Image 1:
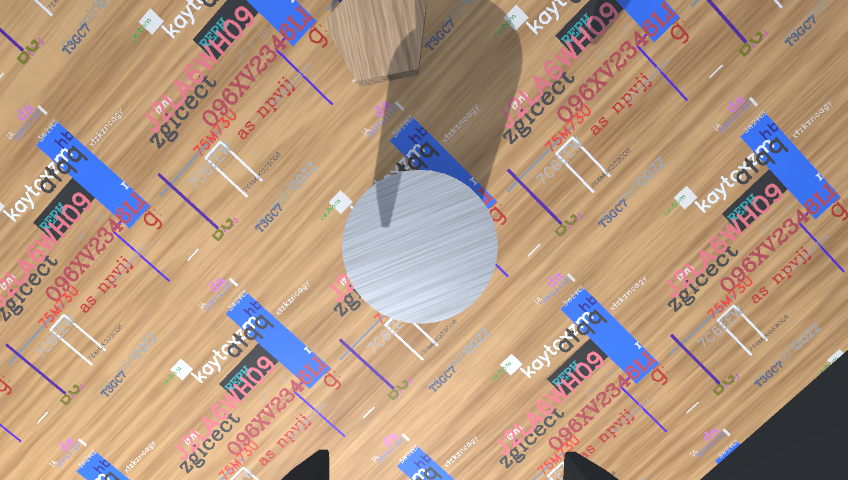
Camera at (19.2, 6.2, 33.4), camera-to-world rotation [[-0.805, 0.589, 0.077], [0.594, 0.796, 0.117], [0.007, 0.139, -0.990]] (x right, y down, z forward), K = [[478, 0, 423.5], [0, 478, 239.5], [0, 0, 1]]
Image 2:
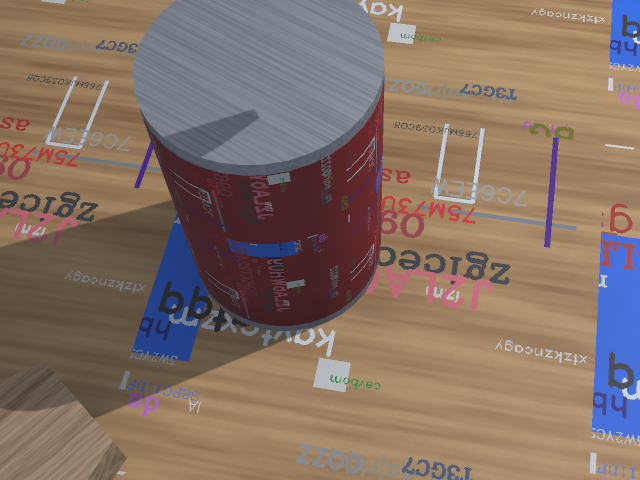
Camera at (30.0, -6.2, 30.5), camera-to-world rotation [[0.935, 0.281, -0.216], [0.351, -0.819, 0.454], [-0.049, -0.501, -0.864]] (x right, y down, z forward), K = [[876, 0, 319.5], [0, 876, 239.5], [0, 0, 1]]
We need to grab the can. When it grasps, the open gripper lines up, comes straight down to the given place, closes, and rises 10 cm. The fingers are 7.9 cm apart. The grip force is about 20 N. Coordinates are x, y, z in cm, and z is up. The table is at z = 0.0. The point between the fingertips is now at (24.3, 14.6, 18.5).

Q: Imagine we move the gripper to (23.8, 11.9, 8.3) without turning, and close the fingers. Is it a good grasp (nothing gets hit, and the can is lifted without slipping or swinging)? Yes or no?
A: No

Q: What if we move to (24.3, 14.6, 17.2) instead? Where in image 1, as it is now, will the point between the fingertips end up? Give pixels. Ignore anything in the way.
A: (444, 443)

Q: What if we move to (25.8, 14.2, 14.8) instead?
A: (408, 423)
